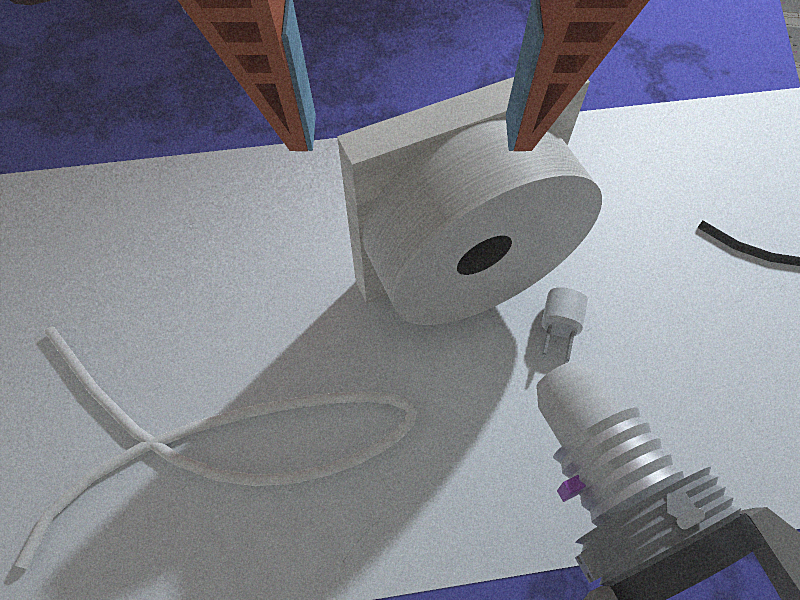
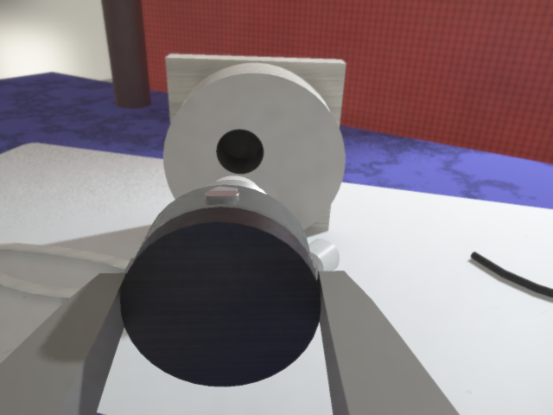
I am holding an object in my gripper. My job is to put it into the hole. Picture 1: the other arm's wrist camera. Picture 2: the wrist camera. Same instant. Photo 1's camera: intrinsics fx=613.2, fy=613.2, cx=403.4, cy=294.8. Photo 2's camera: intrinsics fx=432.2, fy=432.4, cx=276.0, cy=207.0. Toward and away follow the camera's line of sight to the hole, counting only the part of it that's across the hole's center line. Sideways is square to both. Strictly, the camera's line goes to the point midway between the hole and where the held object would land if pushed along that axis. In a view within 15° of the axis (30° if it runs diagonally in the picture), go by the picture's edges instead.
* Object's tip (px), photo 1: (557, 374)
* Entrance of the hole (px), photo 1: (484, 255)
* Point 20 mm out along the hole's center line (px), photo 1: (505, 289)
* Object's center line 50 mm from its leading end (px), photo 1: (627, 483)
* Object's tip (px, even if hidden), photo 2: (235, 198)
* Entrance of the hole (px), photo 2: (240, 152)
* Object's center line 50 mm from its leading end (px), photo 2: (229, 249)
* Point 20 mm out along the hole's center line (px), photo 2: (238, 164)
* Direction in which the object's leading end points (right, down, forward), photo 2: [-0.04, -0.40, 0.92]
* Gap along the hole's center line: 65 mm
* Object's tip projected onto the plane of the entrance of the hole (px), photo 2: (240, 151)
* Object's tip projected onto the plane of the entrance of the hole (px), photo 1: (484, 255)
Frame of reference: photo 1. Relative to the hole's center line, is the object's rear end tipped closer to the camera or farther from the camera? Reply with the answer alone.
Closer
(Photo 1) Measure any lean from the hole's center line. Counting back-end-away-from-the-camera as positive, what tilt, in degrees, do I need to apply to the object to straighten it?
3 degrees
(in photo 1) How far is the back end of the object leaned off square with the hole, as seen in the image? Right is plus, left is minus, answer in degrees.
2°
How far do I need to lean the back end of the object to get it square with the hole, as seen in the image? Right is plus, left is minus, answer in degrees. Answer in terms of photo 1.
-2°
